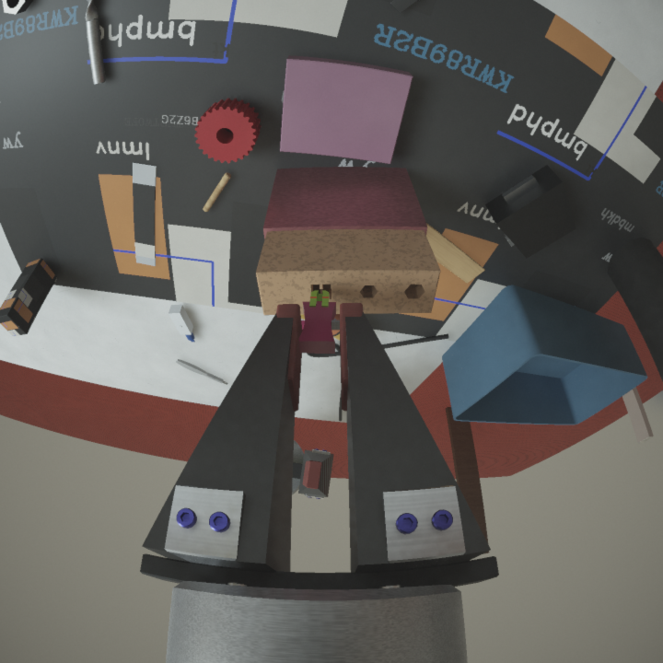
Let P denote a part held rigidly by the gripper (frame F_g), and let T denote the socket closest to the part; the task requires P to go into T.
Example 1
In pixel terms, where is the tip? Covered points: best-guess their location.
(320, 294)
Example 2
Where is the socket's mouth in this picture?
(321, 292)
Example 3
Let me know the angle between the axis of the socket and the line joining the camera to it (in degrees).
39
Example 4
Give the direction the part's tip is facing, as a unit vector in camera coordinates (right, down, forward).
[0.03, -0.71, 0.70]
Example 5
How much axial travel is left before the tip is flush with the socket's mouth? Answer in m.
0.005 m
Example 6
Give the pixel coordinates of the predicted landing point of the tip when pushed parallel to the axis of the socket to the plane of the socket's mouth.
(320, 288)
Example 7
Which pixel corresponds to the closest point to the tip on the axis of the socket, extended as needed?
(321, 298)
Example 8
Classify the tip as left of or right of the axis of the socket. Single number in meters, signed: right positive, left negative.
0.000
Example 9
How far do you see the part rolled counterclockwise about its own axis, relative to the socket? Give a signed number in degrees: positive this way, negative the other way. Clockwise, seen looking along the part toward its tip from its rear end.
0
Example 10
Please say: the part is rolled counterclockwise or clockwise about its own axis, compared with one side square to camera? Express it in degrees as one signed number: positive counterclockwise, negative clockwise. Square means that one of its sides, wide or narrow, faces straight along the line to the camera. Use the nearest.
5
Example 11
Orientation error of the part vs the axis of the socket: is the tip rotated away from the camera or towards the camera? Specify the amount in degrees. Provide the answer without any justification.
0°
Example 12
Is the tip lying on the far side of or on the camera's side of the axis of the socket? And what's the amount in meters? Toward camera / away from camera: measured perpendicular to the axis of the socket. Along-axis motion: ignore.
0.002 m to the camera's side
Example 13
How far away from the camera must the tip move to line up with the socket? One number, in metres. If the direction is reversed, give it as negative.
0.002
